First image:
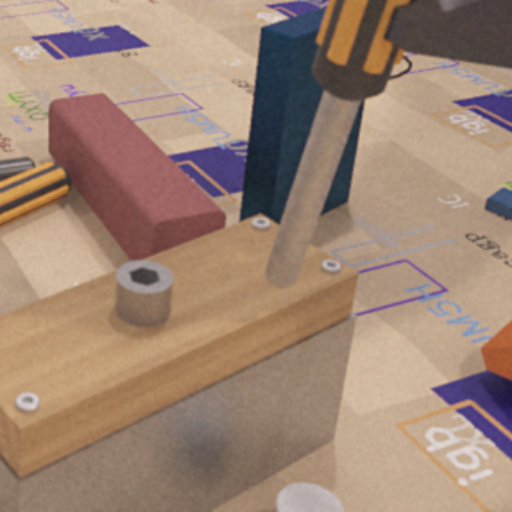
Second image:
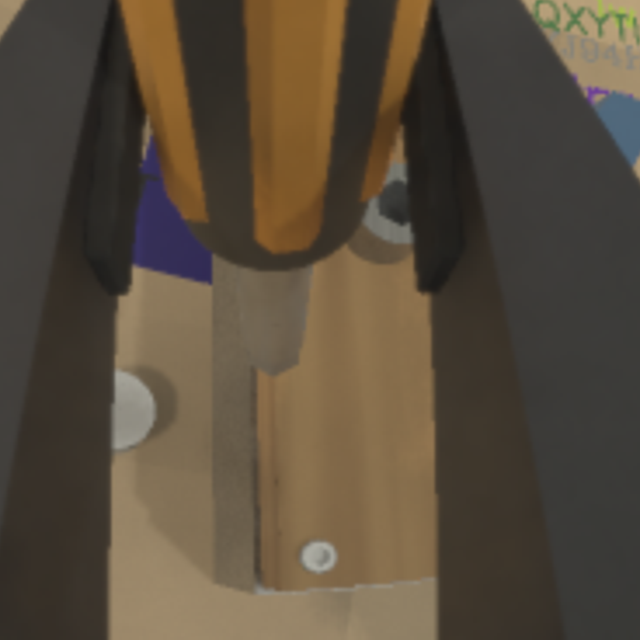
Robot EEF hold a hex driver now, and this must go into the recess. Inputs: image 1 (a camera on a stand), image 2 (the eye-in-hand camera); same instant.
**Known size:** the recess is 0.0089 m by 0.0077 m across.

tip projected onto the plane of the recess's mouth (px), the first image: (278, 287)
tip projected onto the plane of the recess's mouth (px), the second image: (270, 355)
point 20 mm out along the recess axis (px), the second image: (441, 150)
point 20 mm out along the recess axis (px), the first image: (148, 211)
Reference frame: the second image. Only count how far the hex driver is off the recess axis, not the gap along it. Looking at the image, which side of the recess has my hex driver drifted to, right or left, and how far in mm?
Left, 21.9 mm
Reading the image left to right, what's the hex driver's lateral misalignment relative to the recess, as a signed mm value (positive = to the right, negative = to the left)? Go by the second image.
-21.9 mm
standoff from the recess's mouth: 2.4 mm
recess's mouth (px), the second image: (399, 202)
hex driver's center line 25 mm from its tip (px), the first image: (304, 206)
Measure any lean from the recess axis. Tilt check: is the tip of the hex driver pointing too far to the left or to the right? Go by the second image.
right
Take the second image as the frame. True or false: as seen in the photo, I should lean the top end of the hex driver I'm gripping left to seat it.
False
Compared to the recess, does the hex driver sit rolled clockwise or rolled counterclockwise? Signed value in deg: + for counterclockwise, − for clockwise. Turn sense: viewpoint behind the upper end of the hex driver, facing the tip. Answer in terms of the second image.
-2
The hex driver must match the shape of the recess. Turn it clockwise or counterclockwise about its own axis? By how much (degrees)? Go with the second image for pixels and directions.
2 deg counterclockwise
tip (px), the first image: (279, 279)
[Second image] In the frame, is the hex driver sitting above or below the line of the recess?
Below
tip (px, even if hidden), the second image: (273, 352)
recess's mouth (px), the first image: (144, 276)
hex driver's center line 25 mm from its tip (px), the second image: (273, 306)
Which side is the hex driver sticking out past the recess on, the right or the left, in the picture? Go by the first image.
right
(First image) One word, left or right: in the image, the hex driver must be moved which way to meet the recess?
left
